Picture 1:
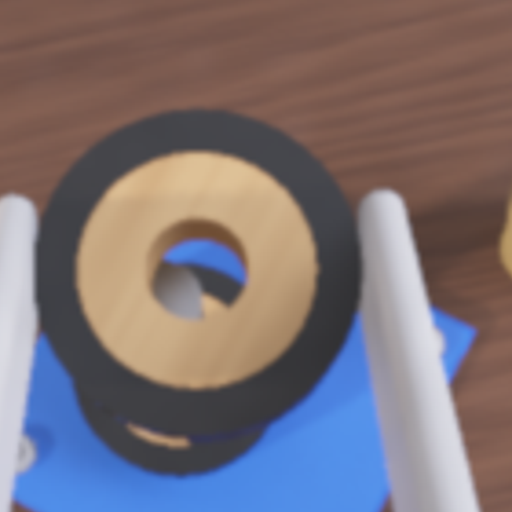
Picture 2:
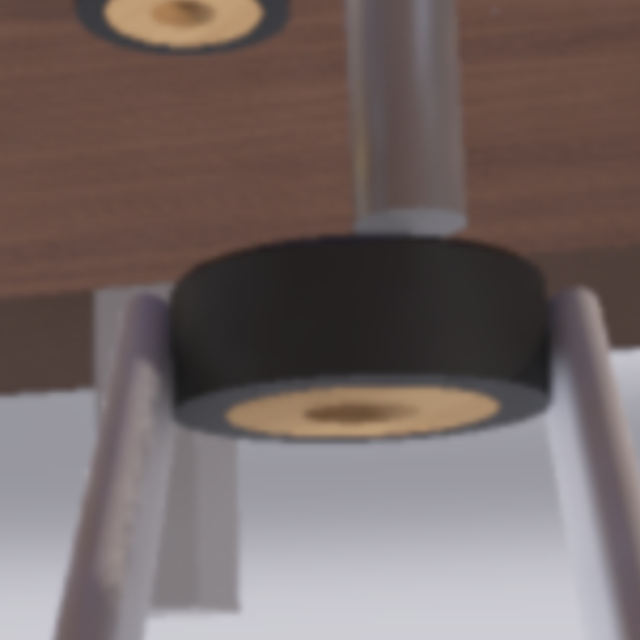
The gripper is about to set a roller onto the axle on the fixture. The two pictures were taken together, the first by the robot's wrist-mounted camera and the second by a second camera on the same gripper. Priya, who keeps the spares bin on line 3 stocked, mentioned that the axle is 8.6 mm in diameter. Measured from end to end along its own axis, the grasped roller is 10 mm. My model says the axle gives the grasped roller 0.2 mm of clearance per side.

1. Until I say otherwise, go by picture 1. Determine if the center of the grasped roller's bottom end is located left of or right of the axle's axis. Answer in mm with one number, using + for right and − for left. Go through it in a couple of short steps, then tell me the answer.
Leading end at (199, 288), axle at (157, 302)
Gap along the axis ≈ 4.3 mm
Pushed straight on, it lands at (200, 296)
Its miss has a component of 43.1 px right
Scale that way ≈ 10.47 px/mm
Offset = 43.1 / 10.47 = 4.1 mm
Final answer: 4.1
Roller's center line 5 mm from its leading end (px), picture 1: (198, 279)
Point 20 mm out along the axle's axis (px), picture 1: (143, 260)
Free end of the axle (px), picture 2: (410, 224)
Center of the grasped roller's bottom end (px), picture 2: (357, 283)
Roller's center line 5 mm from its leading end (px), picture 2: (360, 348)
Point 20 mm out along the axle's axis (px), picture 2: (421, 487)
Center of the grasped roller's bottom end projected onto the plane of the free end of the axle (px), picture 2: (355, 228)

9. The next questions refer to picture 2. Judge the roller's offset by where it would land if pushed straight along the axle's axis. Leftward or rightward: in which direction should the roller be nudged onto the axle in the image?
Rightward

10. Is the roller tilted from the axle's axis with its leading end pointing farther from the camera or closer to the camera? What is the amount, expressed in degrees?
0°

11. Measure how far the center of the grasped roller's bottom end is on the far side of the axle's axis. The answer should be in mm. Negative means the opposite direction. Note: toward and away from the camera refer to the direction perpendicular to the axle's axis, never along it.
0.4
